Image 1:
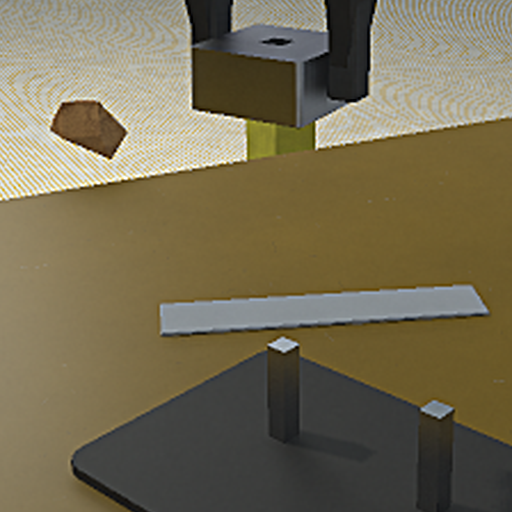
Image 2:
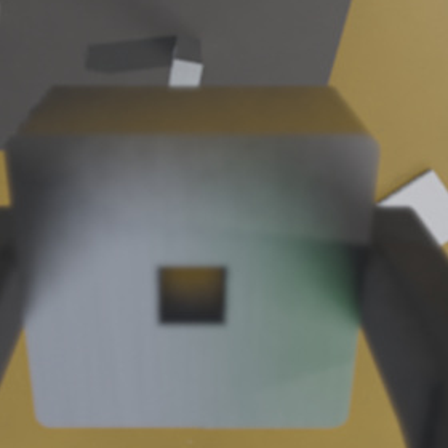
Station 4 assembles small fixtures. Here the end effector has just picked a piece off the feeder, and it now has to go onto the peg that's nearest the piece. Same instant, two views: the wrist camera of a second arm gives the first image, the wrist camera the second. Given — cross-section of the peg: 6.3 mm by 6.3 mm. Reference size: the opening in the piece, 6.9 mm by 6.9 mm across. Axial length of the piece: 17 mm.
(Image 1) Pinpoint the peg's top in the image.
(283, 344)
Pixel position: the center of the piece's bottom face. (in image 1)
(277, 103)
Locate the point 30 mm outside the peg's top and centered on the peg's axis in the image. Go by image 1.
(283, 244)
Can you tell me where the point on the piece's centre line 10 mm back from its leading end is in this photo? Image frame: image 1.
(277, 66)
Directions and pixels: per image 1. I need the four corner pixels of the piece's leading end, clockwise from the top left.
(189, 109), (258, 81), (363, 97), (300, 129)
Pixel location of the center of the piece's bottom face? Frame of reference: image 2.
(192, 218)
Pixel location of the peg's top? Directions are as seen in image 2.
(185, 76)
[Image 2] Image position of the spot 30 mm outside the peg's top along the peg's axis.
(183, 118)
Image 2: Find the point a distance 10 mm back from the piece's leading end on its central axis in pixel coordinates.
(191, 260)
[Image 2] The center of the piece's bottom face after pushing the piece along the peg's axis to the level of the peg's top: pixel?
(192, 75)
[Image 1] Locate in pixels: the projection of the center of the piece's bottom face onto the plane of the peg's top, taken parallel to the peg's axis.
(278, 343)
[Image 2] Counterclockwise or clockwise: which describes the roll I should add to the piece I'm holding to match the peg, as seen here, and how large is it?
Clockwise, 11°.
